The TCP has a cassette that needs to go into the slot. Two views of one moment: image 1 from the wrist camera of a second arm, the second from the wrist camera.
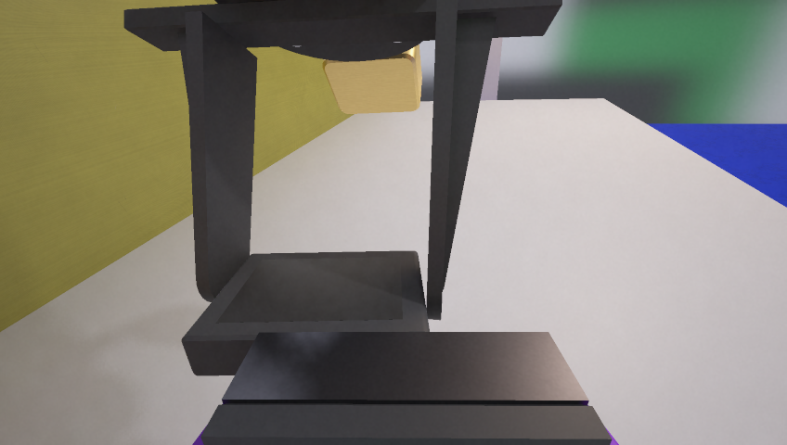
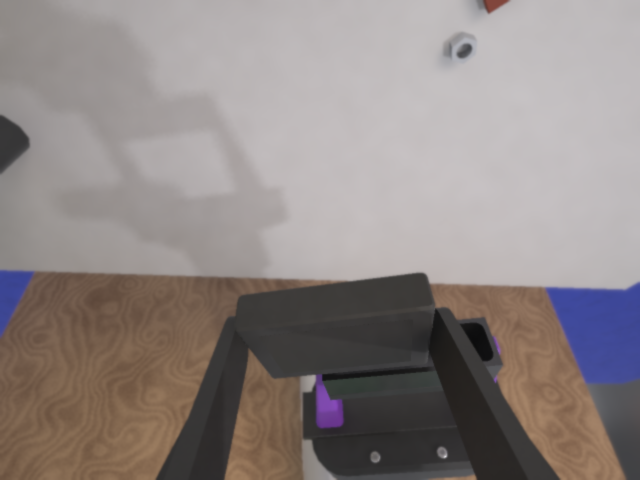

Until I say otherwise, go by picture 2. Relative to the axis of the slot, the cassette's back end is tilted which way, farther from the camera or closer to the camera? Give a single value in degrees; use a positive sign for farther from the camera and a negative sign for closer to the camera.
0
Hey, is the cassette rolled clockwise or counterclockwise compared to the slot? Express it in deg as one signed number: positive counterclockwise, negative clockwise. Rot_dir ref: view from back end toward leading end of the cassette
0
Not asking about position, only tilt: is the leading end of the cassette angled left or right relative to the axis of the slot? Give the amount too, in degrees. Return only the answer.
1° right
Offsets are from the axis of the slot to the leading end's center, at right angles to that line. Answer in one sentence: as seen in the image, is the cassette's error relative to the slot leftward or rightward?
Its error is leftward.
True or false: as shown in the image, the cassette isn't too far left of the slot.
False
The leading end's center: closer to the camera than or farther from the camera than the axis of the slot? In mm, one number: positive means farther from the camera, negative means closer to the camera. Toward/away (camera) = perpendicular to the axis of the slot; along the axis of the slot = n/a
-2.4
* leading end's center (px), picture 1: [307, 357]
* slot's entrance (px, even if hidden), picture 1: [402, 363]
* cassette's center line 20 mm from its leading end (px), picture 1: [324, 303]
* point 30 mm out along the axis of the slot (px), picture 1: [401, 287]
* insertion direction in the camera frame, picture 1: [-0.02, 0.40, -0.92]
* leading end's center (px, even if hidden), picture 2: [346, 355]
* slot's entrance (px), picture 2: [405, 348]
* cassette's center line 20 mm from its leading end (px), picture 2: [339, 331]
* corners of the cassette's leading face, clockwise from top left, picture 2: [274, 349], [418, 334], [425, 362], [273, 377]
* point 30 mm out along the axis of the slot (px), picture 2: [408, 307]
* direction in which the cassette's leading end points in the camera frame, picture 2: [0.17, 0.65, 0.74]
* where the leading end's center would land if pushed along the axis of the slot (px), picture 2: [346, 356]
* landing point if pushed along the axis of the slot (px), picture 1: [306, 359]
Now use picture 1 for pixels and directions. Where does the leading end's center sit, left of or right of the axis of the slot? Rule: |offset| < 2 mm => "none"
left
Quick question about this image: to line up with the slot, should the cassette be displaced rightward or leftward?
It should be displaced rightward.
